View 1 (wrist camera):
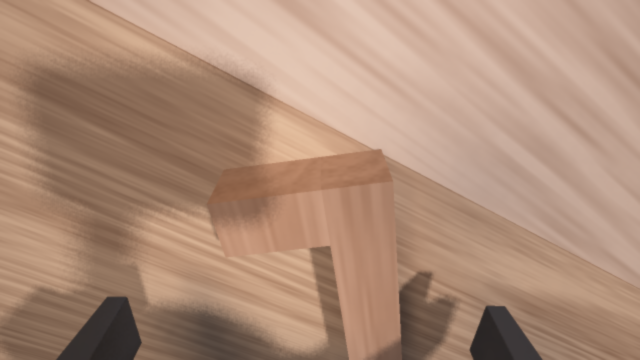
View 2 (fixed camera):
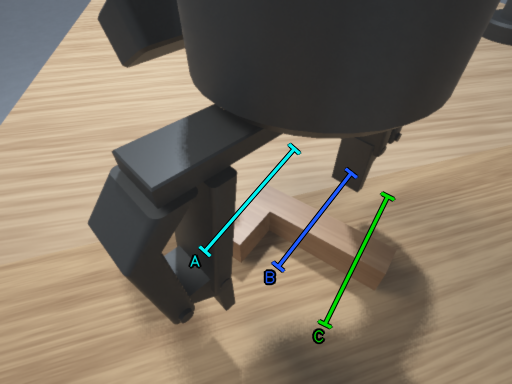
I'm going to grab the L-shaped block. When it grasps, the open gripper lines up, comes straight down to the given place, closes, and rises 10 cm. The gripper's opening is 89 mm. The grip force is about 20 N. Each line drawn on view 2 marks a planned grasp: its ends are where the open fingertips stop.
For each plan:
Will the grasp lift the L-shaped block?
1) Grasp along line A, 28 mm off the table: No
